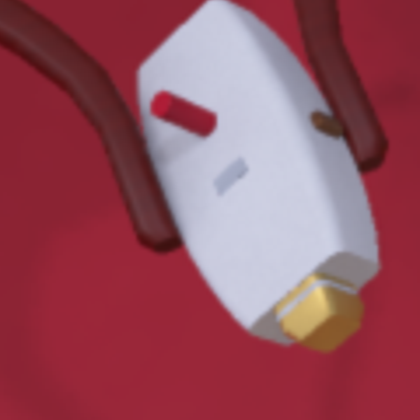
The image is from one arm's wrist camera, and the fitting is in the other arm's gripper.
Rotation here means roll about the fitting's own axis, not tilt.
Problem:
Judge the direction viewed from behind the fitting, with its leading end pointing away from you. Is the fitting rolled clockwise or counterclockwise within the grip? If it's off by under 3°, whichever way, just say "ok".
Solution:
Clockwise
